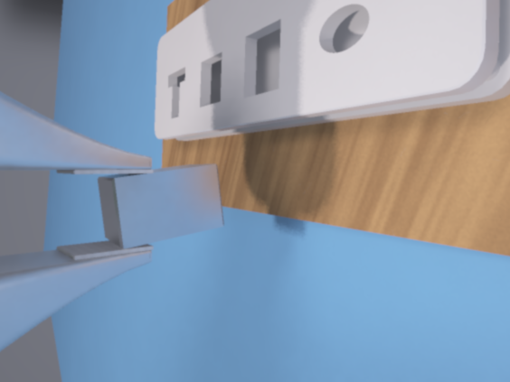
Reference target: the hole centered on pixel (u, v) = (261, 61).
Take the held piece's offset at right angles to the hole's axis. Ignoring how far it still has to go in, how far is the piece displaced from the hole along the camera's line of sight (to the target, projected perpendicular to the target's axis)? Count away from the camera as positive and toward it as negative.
-5.7 mm

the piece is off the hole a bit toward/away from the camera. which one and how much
toward, 5.7 mm

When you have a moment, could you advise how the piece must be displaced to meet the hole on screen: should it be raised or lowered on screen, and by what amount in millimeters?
Raised, 40.6 mm

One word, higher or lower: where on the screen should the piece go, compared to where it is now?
higher

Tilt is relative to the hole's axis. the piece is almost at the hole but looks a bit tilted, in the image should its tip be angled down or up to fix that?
its tip should be angled down.

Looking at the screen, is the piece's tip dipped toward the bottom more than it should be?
No

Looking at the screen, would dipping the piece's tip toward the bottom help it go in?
Yes
